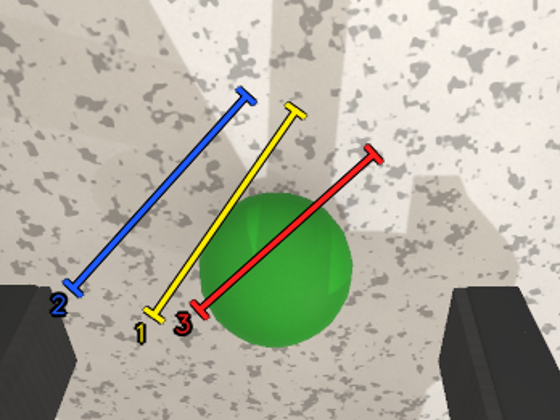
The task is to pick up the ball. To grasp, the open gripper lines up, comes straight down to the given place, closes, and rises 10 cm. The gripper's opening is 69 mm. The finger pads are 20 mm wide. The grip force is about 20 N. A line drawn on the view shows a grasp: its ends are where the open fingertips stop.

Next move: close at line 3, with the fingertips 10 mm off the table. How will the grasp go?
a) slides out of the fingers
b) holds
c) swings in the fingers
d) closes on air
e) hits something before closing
b
